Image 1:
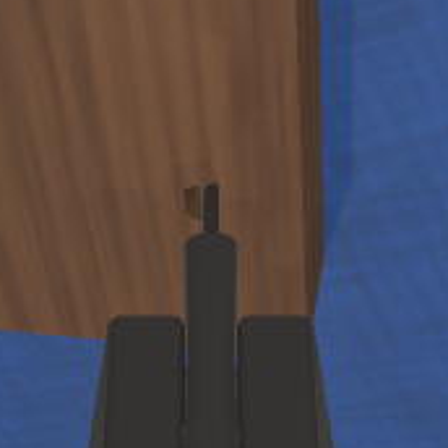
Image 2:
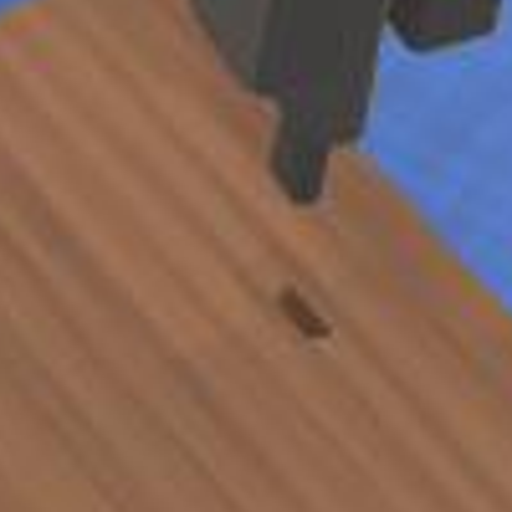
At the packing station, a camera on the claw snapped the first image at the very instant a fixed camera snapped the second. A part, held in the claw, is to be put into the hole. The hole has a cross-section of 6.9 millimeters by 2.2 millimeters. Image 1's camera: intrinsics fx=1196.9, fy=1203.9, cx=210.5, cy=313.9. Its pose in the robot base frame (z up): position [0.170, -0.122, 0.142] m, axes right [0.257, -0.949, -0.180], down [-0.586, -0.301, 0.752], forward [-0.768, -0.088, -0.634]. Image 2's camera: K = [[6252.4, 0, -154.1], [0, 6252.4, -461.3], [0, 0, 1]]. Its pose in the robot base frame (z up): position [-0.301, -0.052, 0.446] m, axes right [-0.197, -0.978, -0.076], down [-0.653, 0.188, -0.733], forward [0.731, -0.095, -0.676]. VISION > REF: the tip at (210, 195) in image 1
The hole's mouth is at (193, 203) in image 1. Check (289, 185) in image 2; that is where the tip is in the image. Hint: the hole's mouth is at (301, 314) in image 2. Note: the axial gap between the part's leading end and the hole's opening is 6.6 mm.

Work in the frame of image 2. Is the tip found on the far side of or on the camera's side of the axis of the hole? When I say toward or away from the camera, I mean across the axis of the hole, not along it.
far side

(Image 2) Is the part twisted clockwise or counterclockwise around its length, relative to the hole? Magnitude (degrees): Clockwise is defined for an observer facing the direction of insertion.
5° clockwise

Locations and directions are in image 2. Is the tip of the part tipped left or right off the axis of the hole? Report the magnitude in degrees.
11° left

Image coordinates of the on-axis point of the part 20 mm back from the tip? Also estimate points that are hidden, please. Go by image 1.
(210, 317)

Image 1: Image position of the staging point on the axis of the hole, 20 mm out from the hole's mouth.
(164, 309)

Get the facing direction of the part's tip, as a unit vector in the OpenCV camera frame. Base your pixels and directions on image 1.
[0.00, -0.81, 0.59]

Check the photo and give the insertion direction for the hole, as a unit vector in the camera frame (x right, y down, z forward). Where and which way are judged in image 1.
[0.18, -0.75, 0.63]

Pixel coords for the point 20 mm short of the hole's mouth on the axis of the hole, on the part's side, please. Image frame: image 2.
(294, 162)

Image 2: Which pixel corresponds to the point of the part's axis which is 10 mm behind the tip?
(307, 108)

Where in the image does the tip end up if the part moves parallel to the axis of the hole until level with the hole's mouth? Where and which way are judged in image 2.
(291, 234)

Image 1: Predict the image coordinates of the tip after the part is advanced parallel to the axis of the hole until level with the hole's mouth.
(219, 162)

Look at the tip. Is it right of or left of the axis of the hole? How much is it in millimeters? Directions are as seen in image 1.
2.1 mm right
